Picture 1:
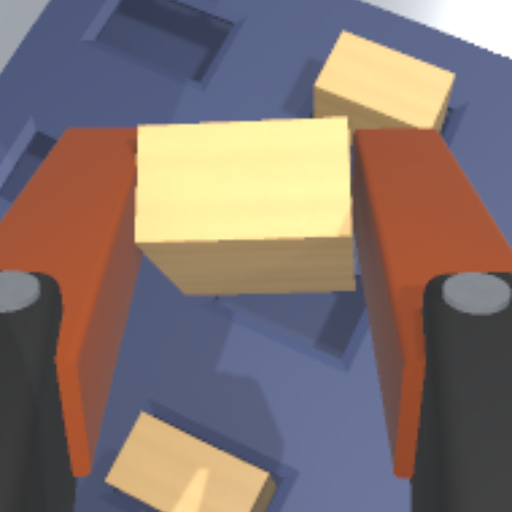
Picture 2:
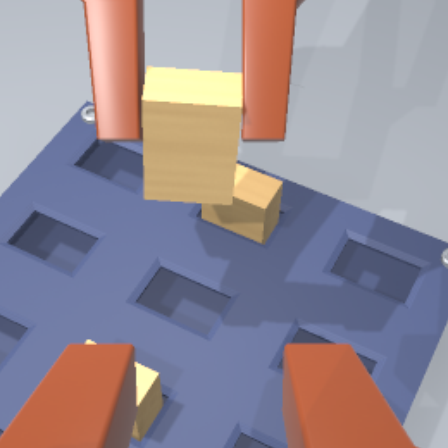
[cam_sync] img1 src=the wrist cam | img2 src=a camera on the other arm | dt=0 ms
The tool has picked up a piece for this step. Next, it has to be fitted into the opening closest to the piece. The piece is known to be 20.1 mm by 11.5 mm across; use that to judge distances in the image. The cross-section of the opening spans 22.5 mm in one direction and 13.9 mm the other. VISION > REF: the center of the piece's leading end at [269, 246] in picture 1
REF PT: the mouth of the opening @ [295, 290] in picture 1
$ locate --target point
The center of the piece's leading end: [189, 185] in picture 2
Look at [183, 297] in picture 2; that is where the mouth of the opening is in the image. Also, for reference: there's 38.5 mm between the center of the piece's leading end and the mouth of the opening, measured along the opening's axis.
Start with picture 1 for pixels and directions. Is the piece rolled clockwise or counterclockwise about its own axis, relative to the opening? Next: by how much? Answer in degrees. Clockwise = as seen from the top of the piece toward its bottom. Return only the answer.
26° counterclockwise
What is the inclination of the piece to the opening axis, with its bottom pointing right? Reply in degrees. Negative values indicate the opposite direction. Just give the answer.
3
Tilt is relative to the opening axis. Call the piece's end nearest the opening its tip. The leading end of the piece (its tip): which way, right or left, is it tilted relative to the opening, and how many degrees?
Right, 3°
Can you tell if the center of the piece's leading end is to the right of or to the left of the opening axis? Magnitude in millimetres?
3 mm left
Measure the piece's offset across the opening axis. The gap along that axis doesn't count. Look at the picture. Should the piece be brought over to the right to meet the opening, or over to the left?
right
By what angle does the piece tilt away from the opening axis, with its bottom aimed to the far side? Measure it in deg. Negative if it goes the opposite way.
5
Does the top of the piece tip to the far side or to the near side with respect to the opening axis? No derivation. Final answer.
near side
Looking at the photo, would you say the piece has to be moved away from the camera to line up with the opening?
Yes
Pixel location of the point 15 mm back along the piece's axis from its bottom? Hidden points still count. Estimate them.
[255, 213]
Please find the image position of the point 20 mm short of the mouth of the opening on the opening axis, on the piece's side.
[292, 250]
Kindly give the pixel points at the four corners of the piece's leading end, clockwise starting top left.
[187, 203], [352, 197], [355, 290], [186, 295]
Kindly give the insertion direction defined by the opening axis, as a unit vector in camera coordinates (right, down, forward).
[0.05, 0.46, 0.89]
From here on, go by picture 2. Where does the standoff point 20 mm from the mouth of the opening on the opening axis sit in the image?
[180, 252]
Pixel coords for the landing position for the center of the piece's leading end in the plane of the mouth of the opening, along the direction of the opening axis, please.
[192, 280]
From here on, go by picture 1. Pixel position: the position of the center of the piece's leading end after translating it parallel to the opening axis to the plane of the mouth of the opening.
[280, 325]
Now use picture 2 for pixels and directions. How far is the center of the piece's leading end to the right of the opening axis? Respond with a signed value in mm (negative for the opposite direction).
3
